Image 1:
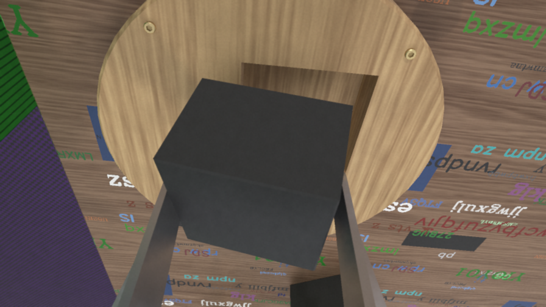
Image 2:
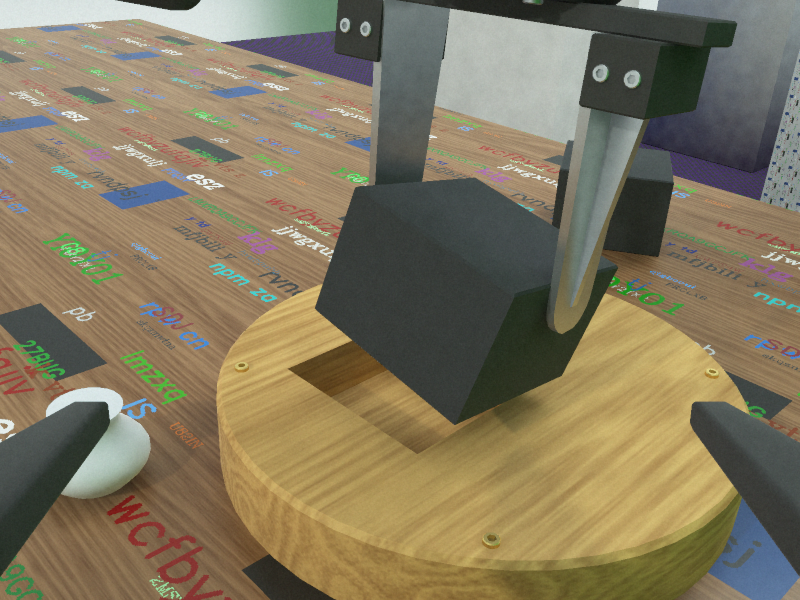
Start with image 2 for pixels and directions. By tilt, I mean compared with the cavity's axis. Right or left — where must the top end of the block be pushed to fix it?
It must be pushed to the left.
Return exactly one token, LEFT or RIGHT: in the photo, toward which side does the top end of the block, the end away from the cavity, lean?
RIGHT
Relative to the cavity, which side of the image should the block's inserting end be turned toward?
Right
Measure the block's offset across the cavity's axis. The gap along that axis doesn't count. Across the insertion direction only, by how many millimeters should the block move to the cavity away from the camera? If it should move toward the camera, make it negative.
+12 mm
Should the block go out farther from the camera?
Yes
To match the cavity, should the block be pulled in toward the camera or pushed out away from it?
Pushed out
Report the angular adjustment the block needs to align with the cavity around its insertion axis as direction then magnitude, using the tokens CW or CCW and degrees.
CW 3
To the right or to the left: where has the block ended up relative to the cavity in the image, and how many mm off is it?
To the right, 8 mm
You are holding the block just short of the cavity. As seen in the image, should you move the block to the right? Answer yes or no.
No
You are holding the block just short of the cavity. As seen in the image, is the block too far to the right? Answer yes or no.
Yes
